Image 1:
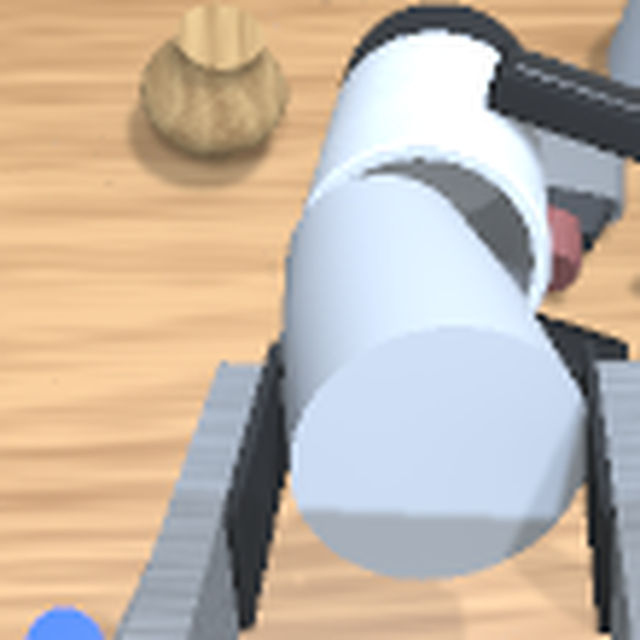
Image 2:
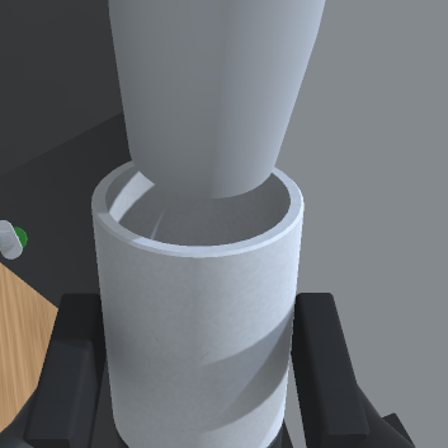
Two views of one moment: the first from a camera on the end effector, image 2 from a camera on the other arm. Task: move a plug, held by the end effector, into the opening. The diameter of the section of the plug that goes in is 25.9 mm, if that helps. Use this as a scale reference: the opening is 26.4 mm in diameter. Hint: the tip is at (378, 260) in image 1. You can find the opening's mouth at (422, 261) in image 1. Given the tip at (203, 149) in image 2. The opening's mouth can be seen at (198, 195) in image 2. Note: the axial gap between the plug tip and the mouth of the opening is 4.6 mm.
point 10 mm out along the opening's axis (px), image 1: (418, 301)
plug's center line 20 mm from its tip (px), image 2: (214, 20)
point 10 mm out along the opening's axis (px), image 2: (198, 130)
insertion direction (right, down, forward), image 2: [-0.04, 0.79, 0.61]
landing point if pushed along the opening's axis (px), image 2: (203, 177)
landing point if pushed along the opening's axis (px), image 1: (381, 243)
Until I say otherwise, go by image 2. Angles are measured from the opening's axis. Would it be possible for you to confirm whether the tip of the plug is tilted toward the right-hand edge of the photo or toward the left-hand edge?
It is tilted toward the left-hand edge.
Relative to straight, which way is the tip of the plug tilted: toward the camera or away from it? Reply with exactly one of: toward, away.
away
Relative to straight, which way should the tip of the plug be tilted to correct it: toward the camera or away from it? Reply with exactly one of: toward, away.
toward
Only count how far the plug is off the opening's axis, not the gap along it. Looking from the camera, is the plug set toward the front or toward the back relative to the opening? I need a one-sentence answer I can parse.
It is set toward the back.
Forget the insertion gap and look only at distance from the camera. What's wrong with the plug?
Too far from the camera.
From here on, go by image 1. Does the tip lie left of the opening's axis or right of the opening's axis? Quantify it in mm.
left, 5.0 mm
